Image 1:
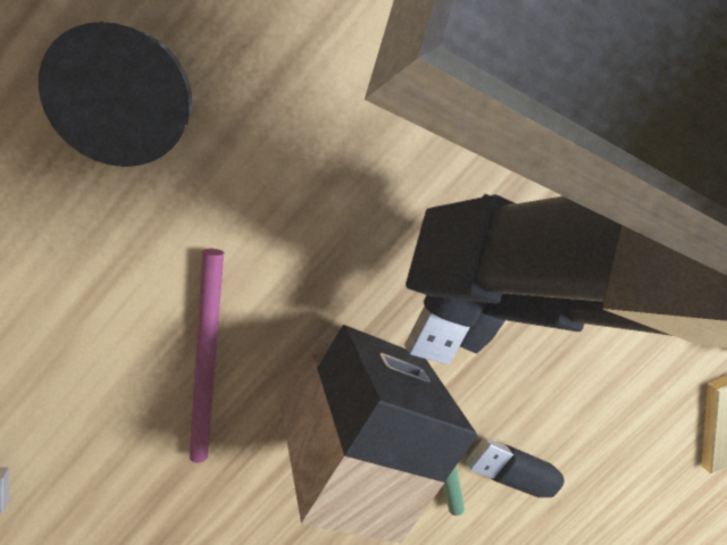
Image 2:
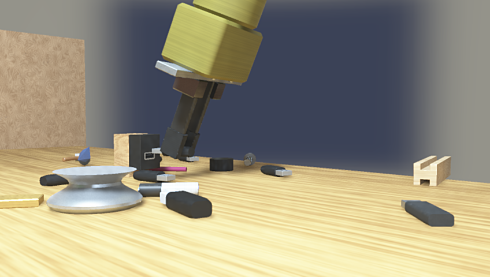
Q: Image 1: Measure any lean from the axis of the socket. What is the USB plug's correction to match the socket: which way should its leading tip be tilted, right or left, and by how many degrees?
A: Left, 4.7 degrees
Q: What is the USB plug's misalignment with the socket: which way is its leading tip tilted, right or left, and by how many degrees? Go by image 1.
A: Right, 4.7 degrees
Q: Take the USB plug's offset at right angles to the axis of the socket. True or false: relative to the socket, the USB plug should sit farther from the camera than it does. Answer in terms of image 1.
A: True
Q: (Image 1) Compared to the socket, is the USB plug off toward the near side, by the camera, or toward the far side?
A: Toward the near side, 4.7 mm.
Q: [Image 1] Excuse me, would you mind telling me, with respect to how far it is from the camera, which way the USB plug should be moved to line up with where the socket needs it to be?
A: Farther from the camera
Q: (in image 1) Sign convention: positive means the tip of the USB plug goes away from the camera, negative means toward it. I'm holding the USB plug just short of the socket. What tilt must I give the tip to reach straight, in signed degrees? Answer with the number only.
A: -3.3
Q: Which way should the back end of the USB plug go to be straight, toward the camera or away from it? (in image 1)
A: Away from the camera, by 3.3°.
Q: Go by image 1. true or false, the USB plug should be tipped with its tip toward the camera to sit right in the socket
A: true
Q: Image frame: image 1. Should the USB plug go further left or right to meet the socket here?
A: left
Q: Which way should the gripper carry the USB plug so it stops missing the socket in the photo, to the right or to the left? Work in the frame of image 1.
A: It should carry it to the left.
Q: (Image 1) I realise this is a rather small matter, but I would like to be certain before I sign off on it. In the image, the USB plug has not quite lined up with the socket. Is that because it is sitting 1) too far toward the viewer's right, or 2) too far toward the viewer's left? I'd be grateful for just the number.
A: 1
